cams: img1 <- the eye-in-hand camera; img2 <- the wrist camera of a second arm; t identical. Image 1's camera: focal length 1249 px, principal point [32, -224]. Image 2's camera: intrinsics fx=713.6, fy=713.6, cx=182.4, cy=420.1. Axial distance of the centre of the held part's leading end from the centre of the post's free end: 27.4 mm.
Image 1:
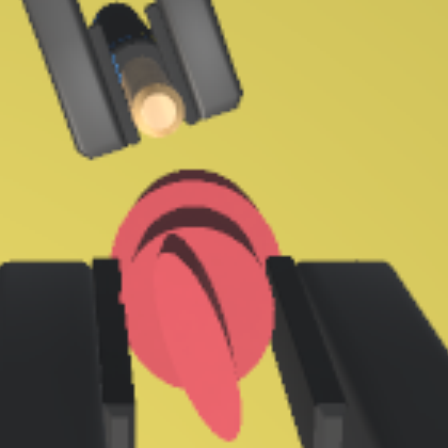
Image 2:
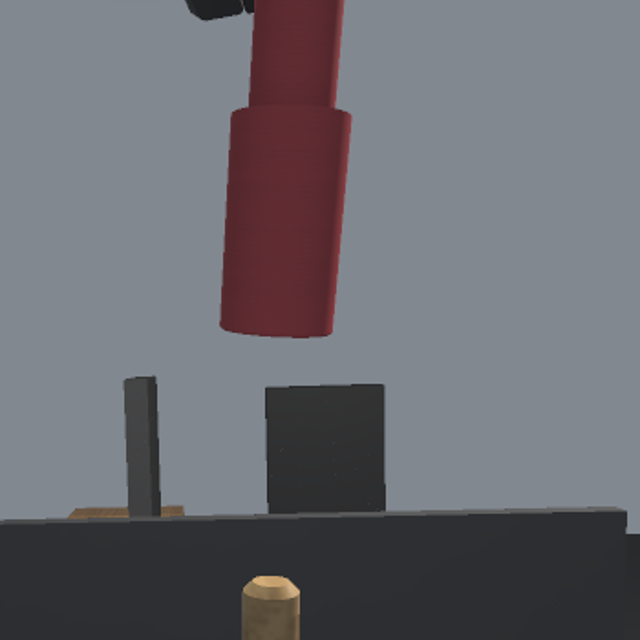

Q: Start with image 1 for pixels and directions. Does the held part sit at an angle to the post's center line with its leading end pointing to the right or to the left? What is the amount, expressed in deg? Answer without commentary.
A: 5° right

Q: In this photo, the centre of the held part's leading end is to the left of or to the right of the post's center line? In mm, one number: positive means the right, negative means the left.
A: 2

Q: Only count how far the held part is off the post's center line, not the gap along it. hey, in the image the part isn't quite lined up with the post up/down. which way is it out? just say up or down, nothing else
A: down

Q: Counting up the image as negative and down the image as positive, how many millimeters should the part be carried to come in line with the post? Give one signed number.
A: -8 mm

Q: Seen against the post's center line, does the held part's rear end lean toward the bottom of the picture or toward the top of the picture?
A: Up

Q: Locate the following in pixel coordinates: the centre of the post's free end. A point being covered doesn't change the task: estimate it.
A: [158, 111]

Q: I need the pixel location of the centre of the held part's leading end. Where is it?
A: [195, 241]

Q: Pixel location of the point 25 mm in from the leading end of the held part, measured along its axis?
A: [196, 273]

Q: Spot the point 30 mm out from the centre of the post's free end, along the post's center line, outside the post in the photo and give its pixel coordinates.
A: [179, 155]

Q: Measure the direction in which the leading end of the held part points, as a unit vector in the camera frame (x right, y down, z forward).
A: [0.12, 0.26, 0.96]

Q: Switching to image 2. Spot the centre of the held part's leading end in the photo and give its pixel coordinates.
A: [275, 331]

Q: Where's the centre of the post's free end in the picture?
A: [271, 581]

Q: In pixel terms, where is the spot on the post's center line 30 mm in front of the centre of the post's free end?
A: [273, 302]

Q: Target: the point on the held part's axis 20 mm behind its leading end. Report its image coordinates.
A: [288, 150]

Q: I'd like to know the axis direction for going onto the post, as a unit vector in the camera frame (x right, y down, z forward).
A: [0.00, 1.00, 0.08]

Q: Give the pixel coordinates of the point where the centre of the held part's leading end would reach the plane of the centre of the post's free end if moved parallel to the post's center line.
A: [273, 559]

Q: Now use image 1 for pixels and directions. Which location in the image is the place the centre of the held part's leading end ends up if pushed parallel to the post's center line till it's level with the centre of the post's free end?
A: [173, 185]

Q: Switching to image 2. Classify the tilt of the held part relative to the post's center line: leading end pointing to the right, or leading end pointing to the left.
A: Left

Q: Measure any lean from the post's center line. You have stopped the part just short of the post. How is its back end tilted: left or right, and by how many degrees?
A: Right, 3°
